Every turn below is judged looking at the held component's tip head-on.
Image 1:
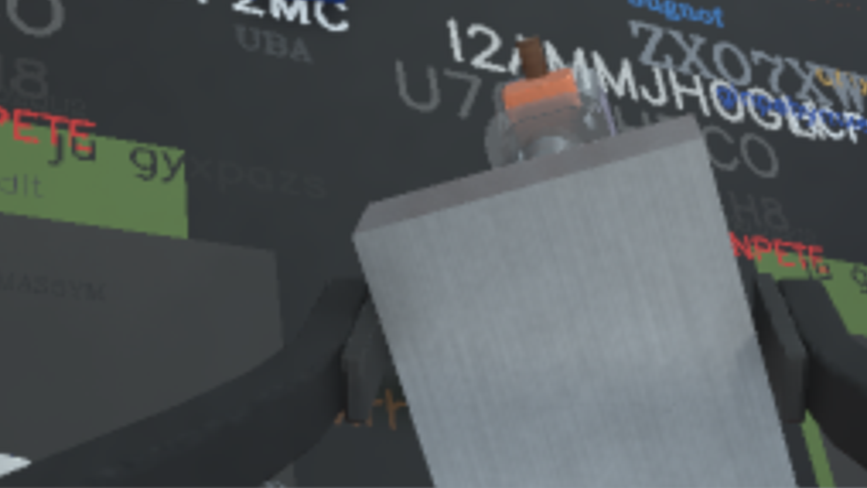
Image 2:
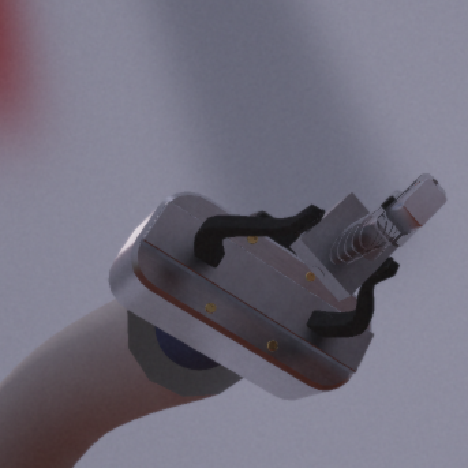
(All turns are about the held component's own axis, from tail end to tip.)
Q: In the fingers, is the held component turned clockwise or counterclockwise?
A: Clockwise
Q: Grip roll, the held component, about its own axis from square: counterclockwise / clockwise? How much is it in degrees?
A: Clockwise, 15.9°
